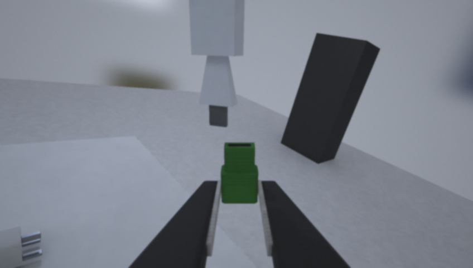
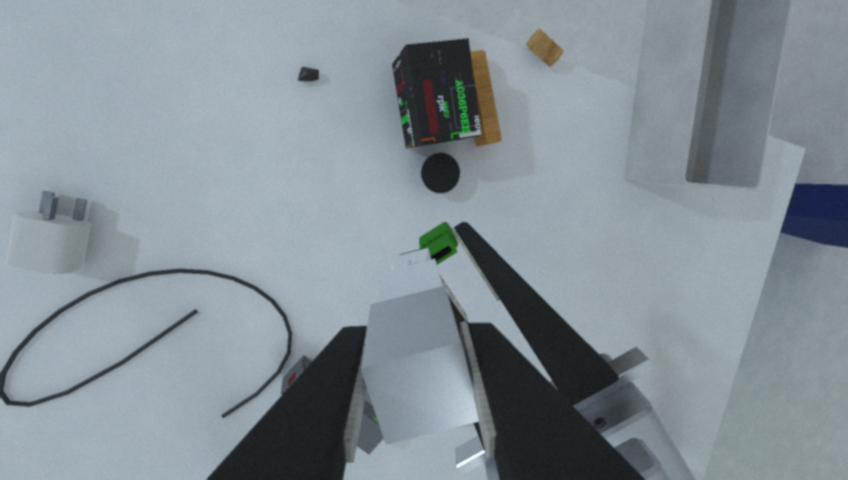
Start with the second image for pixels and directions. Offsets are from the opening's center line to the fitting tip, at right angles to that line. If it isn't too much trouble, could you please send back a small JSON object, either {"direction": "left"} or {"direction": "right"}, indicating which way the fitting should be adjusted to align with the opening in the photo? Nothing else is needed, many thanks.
{"direction": "right"}
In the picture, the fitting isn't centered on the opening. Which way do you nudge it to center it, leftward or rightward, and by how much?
Rightward, 12 mm
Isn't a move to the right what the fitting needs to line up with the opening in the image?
Yes
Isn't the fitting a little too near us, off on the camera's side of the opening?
Yes
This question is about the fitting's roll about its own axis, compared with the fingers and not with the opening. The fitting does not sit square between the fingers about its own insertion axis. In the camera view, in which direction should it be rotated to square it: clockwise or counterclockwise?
Clockwise
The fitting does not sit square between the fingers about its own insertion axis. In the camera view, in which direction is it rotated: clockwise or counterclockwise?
Counterclockwise
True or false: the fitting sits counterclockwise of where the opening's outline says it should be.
False.
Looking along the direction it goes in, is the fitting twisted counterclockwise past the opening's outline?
No.
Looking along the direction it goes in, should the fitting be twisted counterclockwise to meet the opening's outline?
Yes.
